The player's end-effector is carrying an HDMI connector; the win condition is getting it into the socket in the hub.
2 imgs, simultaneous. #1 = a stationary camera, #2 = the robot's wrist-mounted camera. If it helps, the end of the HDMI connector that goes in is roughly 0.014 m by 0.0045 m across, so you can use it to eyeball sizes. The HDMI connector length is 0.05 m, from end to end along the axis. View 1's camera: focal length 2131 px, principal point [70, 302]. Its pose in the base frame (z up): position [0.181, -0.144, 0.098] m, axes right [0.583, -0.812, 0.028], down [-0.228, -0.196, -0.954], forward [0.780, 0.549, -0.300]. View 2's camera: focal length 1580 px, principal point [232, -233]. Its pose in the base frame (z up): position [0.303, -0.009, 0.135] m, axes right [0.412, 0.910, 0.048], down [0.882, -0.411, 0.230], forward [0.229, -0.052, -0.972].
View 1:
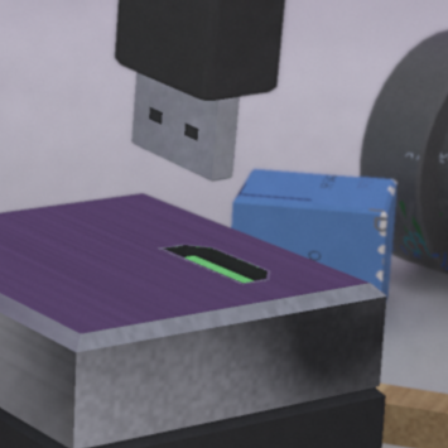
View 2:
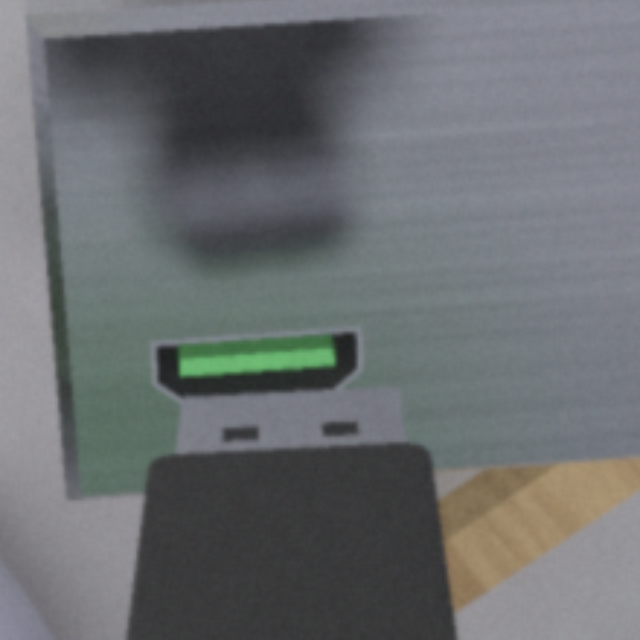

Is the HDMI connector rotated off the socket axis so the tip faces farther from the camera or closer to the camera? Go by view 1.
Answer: Farther

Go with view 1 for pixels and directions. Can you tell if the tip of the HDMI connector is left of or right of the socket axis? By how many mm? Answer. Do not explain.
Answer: 4.0 mm left

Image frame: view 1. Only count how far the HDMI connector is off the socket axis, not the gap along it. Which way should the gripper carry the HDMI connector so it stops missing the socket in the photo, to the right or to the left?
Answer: It should carry it to the right.

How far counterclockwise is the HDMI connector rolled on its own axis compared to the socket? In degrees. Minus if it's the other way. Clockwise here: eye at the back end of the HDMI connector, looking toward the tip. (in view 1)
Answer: +2

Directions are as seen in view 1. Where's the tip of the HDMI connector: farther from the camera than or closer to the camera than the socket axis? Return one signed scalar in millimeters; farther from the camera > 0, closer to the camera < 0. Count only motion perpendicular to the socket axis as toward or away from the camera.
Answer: -0.9

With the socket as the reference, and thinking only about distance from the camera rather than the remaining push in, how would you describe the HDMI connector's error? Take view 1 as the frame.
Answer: Closer to the camera than the target
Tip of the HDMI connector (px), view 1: [187, 160]
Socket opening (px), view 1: [220, 262]
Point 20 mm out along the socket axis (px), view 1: [229, 78]
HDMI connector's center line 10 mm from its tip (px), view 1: [194, 67]
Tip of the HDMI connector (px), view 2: [292, 420]
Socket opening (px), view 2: [257, 368]
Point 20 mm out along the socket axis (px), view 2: [279, 569]
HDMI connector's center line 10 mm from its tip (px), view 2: [293, 526]
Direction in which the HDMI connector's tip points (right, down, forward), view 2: [0.03, -0.22, 0.98]
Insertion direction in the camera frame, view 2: [-0.05, -0.23, 0.97]
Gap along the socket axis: 11.3 mm
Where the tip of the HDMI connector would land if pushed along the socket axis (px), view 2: [279, 321]
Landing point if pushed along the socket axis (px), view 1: [182, 263]

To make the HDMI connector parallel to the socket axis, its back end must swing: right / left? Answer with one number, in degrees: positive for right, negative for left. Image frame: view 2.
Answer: +4

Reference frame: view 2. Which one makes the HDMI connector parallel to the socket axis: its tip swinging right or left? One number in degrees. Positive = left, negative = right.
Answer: +4
